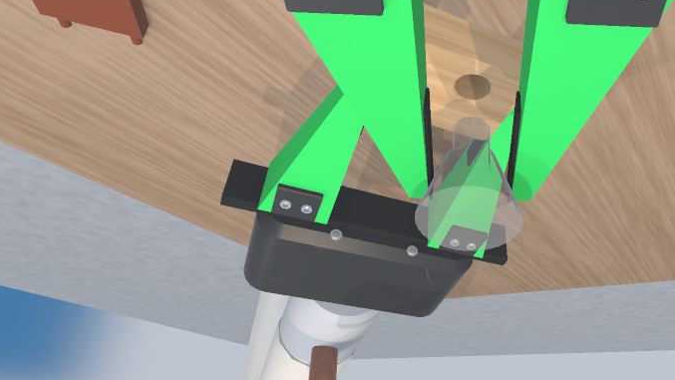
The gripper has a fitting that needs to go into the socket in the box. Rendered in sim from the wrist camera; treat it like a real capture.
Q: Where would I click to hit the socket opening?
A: (472, 88)
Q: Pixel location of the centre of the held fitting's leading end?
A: (471, 129)
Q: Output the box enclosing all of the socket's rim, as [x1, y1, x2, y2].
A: [454, 75, 490, 101]
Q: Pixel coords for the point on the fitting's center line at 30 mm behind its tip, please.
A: (469, 205)
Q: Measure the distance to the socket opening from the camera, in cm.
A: 17.9 cm
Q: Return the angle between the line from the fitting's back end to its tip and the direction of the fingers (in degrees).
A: 90°
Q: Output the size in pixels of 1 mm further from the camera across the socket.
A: 2.2
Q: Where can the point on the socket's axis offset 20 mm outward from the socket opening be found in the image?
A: (471, 137)
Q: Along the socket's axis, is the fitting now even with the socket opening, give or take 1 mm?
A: No
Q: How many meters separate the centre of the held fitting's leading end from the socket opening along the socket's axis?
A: 0.0170 m
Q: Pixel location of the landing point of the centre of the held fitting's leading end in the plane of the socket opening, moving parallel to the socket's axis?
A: (473, 88)
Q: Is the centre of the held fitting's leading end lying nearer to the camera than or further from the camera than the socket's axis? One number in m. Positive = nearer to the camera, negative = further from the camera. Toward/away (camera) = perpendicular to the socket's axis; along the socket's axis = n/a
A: 0.0000
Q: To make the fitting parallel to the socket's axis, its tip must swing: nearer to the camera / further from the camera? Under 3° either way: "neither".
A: Nearer
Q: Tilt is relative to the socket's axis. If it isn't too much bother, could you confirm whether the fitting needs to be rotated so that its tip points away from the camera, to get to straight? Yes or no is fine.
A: No
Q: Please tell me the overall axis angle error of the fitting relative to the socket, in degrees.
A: 7°
